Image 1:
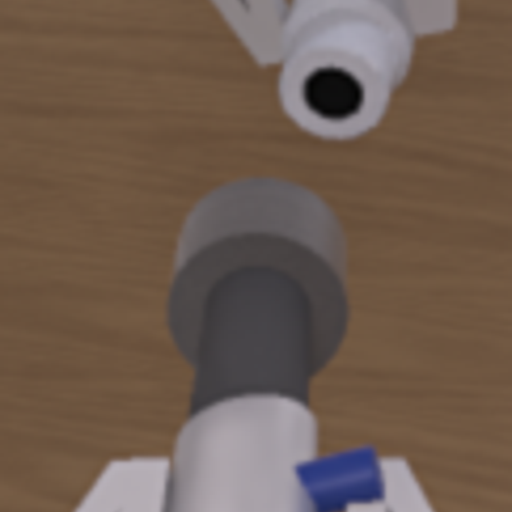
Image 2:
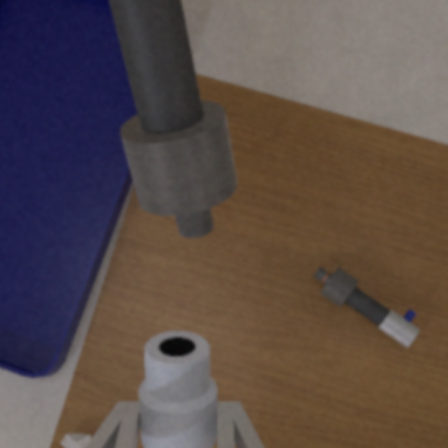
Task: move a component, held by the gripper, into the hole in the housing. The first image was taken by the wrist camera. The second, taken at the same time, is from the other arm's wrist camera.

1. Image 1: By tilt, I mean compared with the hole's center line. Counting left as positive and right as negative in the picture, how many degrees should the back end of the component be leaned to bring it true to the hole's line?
5°
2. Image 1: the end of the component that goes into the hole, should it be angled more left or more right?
right
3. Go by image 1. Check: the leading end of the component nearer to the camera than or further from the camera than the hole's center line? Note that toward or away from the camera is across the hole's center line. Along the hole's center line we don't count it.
further
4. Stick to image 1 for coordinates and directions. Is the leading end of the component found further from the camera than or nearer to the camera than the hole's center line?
further
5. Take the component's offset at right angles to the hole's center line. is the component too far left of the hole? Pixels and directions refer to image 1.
yes
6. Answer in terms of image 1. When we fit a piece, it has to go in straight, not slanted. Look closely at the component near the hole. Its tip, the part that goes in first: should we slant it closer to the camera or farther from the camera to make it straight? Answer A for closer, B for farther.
A
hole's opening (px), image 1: (333, 93)
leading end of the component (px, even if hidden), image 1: (265, 222)
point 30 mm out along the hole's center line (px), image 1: (292, 239)
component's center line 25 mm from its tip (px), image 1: (256, 334)
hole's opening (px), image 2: (177, 346)
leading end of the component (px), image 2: (196, 229)
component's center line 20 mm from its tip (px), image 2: (173, 126)
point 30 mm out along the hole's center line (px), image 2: (173, 204)
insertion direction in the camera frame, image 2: [-0.01, 0.88, 0.47]
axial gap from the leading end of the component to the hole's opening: 25 mm
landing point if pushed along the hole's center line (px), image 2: (197, 345)
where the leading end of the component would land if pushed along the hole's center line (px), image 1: (302, 102)
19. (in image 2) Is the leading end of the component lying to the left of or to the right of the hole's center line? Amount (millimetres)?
4 mm right
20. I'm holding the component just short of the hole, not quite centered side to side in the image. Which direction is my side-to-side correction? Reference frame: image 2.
Leftward.
